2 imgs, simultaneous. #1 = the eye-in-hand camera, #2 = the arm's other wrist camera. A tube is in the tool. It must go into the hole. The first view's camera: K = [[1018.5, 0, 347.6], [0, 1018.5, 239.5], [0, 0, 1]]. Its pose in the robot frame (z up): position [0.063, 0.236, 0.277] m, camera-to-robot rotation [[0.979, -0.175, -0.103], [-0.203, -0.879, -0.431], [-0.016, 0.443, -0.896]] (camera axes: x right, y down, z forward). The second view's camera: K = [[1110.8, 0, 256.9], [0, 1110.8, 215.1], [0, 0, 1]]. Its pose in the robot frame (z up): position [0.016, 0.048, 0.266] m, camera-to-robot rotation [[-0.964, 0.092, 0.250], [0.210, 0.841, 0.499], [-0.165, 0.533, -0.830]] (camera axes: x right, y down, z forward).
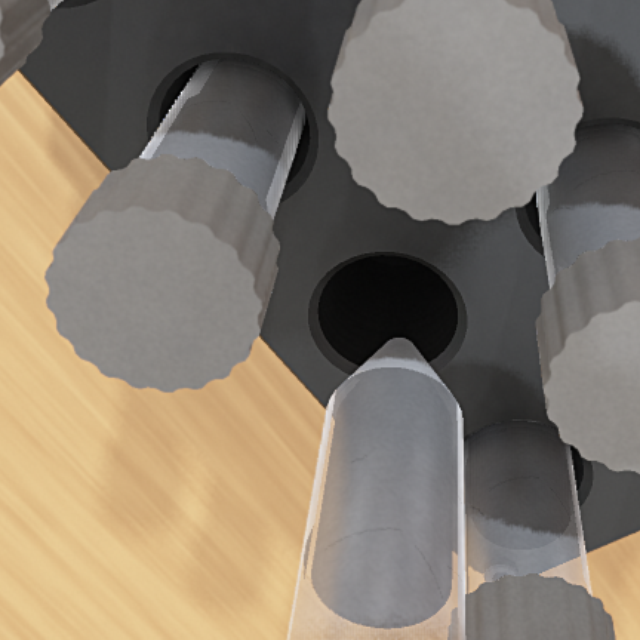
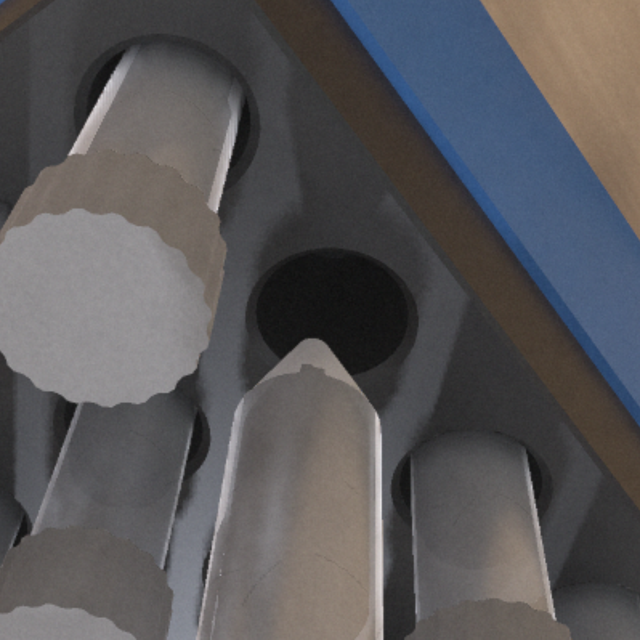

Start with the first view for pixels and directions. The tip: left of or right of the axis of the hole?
Right

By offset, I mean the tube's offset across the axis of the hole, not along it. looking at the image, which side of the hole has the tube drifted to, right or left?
right
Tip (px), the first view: [399, 350]
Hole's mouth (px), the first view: [387, 320]
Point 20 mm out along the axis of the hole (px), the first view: [379, 395]
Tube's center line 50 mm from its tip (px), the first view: [379, 599]
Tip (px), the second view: [312, 352]
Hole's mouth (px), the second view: [331, 322]
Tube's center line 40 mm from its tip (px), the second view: [296, 556]
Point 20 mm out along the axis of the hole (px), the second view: [326, 404]
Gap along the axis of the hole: 8.1 mm
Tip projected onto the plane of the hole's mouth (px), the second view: [315, 320]
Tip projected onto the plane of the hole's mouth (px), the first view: [401, 321]

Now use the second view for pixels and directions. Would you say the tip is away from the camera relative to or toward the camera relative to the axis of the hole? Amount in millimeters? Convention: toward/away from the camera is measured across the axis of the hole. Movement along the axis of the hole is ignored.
0.0 mm
